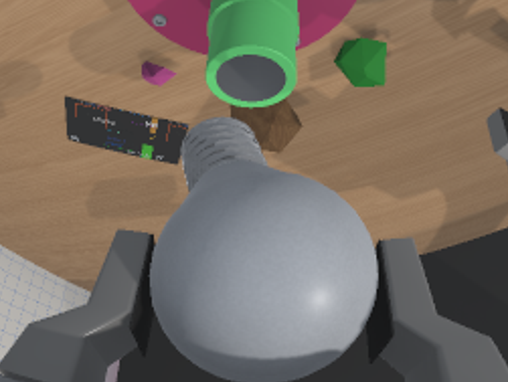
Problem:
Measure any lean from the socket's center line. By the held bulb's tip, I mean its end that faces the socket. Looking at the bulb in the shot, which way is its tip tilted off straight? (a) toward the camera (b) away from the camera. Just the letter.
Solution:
b

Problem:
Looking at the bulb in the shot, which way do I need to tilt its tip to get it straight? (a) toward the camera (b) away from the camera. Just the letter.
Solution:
a

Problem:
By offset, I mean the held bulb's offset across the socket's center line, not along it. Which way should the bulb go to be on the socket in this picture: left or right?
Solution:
right

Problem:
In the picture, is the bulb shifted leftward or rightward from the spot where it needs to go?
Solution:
It's shifted leftward.

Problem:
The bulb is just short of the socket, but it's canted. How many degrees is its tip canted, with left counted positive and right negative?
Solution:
+15°
